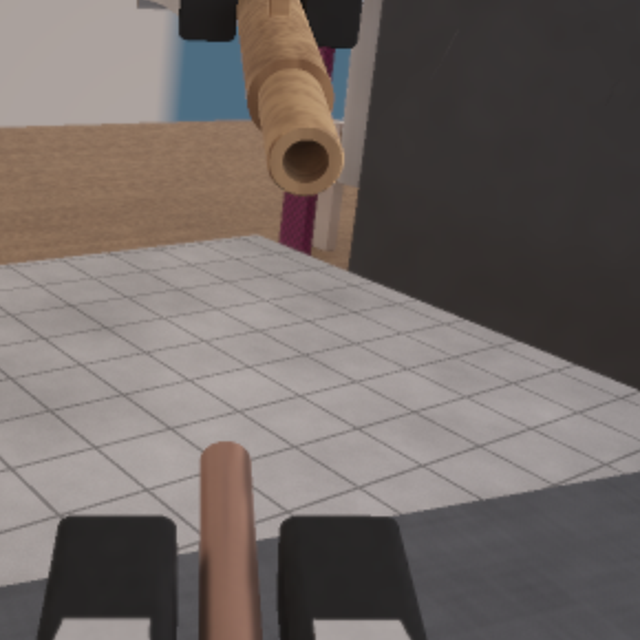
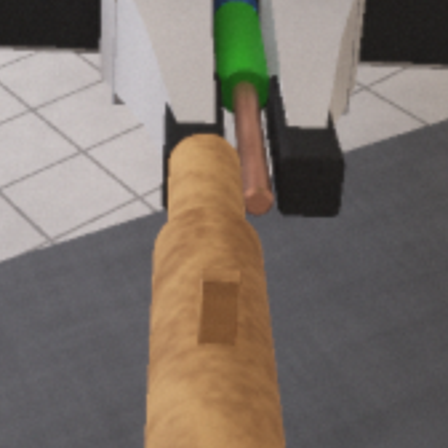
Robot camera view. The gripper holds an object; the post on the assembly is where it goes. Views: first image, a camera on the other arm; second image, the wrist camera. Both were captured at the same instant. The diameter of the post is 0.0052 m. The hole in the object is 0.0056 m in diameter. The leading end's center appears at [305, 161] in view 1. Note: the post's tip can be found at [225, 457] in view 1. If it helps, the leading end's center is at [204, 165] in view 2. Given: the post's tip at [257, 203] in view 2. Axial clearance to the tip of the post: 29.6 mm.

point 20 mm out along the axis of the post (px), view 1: [222, 350]
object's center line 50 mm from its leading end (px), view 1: [277, 48]
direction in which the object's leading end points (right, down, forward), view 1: [-0.01, 0.41, -0.91]
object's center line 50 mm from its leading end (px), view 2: [213, 399]
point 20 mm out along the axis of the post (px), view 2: [265, 267]
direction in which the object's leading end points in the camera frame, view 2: [-0.02, -0.41, 0.91]
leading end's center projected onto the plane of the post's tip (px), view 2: [201, 80]
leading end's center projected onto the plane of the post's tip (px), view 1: [335, 280]
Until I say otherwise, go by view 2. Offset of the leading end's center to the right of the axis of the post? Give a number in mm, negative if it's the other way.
-7
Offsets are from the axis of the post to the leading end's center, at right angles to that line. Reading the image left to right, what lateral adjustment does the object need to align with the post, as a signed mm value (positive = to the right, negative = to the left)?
+7 mm
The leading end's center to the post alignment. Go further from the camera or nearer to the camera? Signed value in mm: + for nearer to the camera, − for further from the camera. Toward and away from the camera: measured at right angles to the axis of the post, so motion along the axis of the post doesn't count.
-22
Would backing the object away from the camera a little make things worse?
No
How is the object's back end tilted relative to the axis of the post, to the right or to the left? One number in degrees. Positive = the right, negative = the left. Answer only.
0
